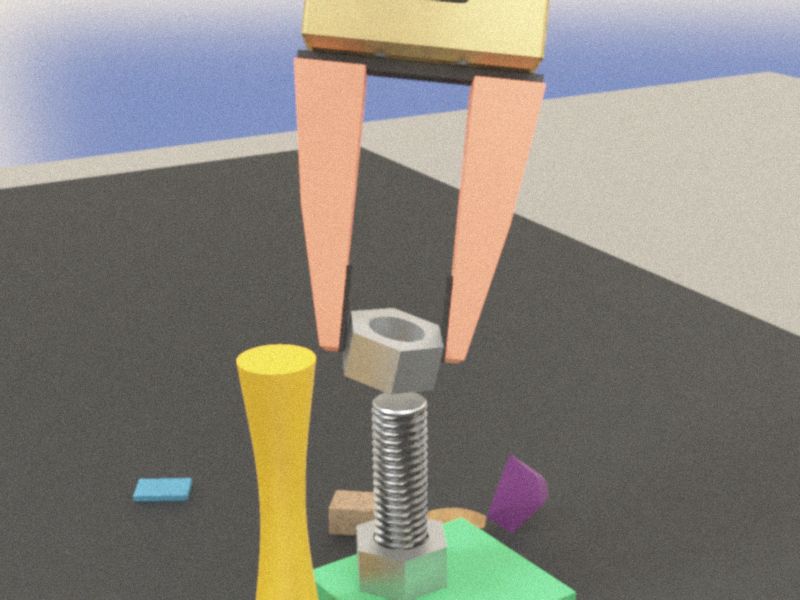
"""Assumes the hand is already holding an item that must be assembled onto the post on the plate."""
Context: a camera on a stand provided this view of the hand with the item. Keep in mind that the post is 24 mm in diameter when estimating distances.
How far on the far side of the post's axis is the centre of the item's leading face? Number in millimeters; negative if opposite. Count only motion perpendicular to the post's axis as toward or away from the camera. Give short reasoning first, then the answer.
Lower end at (387, 371), post at (399, 400)
Gap along the axis ≈ 10.0 mm
Pushed straight on, it lands at (387, 393)
Its miss has a component of 8.0 px to the far side
Scale that way ≈ 0.94 px/mm
Offset = 8.0 / 0.94 = 8.5 mm
Answer: +8.5
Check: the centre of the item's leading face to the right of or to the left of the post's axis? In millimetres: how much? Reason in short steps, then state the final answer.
Lower end at (387, 371), post at (399, 400)
Gap along the axis ≈ 10.0 mm
Pushed straight on, it lands at (387, 393)
Its miss has a component of 11.7 px left
Scale that way ≈ 2.34 px/mm
Offset = 11.7 / 2.34 = 5.0 mm
Answer: 5.0 mm left
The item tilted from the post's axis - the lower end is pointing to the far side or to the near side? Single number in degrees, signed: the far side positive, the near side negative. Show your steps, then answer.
Lower end at (387, 371)
20 mm back along its center line: (396, 329)
If it were straight, that would be at (386, 328)
The difference has a component of 0.7 px to the near side
At about 0.84 px/mm, that's 0.7 / 0.84 = 0.8 mm
Its top leans asin(0.8 / 20) = 2° that way, so its lower end points to the far side
Answer: +2
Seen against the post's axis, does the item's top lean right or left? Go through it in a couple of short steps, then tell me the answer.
Lower end at (387, 371)
20 mm back along its center line: (396, 329)
If it were straight, that would be at (386, 328)
The difference has a component of 10.2 px right
At about 2.36 px/mm, that's 10.2 / 2.36 = 4.3 mm
Its top leans asin(4.3 / 20) = 12° that way, so its lower end points left
Answer: Right
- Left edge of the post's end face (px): (373, 401)
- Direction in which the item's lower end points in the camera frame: [-0.21, 0.91, 0.37]
